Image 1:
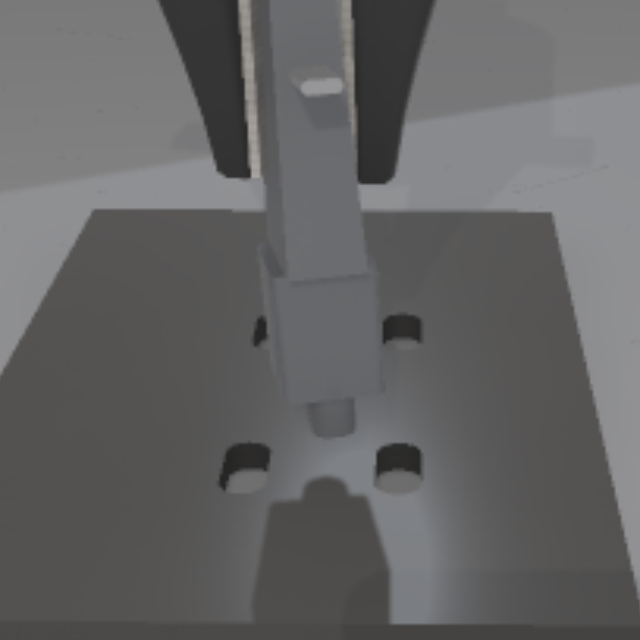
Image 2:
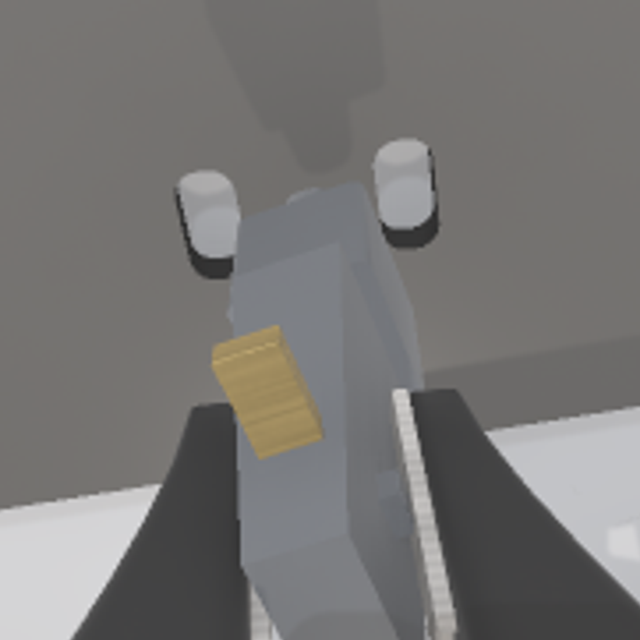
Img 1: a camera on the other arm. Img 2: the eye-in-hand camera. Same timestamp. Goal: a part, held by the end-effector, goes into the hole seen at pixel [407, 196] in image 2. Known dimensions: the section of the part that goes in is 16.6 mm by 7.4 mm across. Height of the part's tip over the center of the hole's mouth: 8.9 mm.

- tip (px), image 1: [329, 419]
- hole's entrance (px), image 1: [398, 468]
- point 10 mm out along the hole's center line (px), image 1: [398, 415]
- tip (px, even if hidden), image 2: [326, 243]
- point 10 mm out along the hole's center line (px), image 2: [417, 236]
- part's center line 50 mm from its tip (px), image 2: [333, 498]
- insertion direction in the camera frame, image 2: [-0.10, -0.56, 0.82]
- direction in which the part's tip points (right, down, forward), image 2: [-0.04, -0.48, 0.88]
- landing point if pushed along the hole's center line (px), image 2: [321, 207]
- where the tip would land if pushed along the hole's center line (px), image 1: [331, 466]

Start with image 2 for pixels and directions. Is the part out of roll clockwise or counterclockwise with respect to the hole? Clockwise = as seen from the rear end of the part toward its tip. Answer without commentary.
counterclockwise

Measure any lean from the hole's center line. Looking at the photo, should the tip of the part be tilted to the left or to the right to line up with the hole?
To the left.

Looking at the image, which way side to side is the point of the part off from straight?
Right

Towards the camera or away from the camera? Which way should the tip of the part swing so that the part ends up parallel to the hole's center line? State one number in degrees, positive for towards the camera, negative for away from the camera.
6.1

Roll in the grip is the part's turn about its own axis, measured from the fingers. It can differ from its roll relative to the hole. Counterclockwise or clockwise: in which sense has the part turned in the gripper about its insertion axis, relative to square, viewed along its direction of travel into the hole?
Counterclockwise

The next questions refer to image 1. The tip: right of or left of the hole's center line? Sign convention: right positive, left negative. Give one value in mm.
-11
